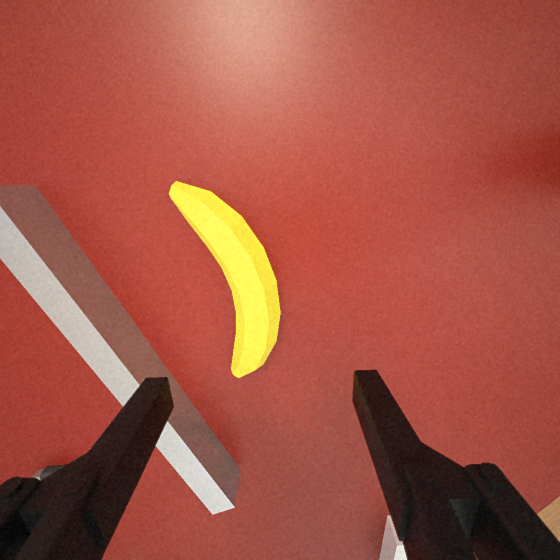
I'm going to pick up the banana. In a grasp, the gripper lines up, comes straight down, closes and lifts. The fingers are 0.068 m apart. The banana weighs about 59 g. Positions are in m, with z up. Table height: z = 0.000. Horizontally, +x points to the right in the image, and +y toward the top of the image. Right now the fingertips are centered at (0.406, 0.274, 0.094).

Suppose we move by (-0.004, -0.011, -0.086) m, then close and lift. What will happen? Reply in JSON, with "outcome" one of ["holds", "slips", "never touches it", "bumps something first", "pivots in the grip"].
{"outcome": "holds"}

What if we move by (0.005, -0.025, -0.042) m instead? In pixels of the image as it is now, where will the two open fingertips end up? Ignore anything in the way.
(215, 374) and (339, 370)

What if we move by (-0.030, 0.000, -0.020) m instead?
(120, 360) and (273, 354)
